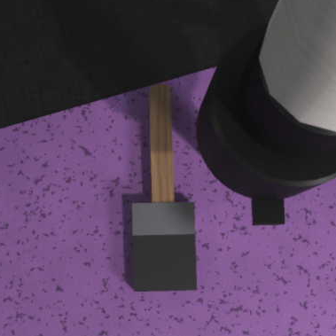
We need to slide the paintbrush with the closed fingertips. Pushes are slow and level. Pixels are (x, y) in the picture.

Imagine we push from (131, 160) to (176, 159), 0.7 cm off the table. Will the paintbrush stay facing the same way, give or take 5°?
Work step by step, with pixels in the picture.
In the picture, it goes mostly right.
The center of mass is at (162, 208).
The push's line passes above the center of mass.
Pushing right, above the center of mass, turns it clockwise.
Answer: No.
